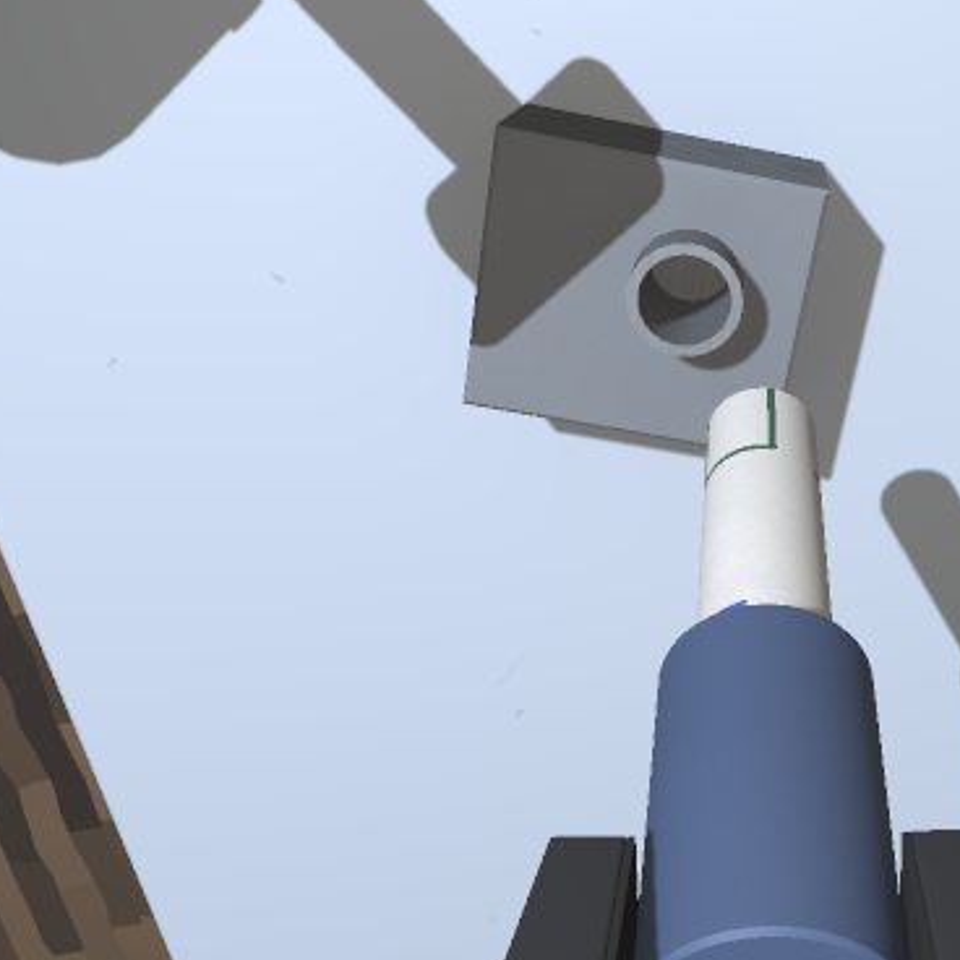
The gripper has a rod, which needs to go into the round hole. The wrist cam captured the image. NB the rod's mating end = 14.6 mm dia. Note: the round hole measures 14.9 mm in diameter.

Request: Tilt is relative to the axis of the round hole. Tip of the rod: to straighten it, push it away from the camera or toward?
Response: Away

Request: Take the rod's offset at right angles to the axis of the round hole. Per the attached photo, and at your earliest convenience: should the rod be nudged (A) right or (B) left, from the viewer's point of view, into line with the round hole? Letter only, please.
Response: B

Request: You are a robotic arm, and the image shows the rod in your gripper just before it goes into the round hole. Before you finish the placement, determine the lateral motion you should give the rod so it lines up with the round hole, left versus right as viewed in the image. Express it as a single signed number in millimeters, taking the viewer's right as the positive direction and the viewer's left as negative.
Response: -12.7 mm

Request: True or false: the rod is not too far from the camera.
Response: False
